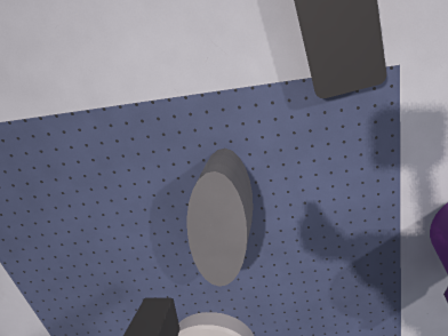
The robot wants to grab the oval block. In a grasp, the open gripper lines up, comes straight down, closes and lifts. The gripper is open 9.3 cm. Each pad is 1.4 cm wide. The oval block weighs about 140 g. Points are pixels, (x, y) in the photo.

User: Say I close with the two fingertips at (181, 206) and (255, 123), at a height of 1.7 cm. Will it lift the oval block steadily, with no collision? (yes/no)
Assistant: no
